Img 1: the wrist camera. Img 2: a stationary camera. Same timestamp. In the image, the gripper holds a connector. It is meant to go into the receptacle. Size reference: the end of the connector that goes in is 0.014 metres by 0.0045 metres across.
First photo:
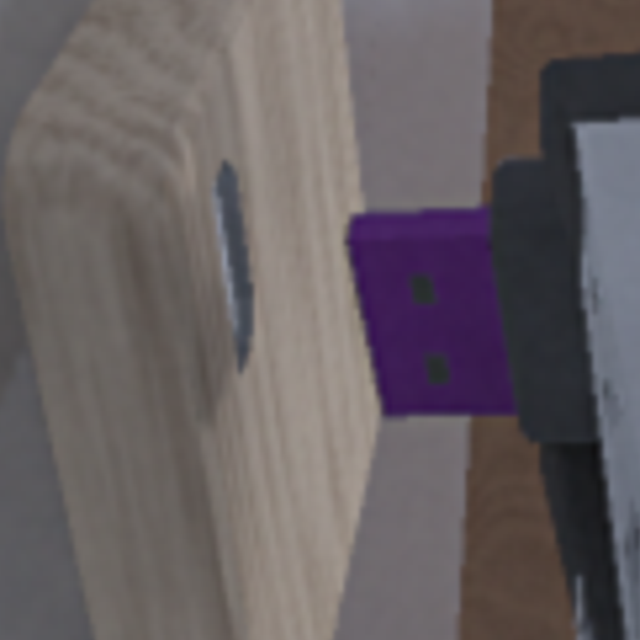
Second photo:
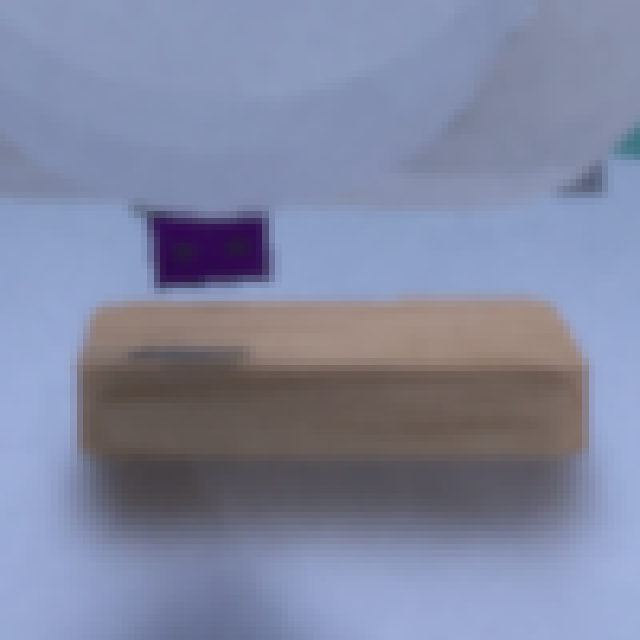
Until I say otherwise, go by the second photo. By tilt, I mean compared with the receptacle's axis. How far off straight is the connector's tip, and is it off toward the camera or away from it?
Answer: 3°, toward the camera
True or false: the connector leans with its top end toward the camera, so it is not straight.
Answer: False
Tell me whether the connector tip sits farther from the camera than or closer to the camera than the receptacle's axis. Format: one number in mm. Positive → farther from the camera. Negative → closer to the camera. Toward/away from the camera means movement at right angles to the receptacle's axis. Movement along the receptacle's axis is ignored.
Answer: -0.3
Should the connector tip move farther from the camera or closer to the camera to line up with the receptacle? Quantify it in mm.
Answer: 0.3 mm farther
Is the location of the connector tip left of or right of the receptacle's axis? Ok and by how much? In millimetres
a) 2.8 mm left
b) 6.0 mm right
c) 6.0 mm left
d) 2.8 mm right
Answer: d
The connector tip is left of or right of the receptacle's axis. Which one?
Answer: Right
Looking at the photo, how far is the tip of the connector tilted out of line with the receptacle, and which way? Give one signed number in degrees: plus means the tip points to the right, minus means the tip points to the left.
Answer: 4°
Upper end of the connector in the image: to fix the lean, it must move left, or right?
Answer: right
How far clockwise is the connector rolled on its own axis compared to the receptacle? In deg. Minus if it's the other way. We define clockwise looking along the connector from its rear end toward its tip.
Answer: -1
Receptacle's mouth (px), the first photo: (236, 261)
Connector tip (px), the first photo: (366, 307)
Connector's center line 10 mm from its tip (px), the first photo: (524, 301)
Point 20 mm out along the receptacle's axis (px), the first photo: (552, 278)
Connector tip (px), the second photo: (213, 283)
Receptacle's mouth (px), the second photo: (191, 352)
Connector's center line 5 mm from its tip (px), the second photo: (209, 241)
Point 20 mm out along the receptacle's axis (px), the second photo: (187, 185)
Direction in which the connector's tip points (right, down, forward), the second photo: [0.10, 1.00, 0.02]
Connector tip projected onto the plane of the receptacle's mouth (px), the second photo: (215, 353)
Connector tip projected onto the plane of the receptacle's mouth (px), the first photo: (240, 299)
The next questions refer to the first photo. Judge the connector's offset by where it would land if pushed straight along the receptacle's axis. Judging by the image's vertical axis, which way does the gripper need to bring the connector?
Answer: Up
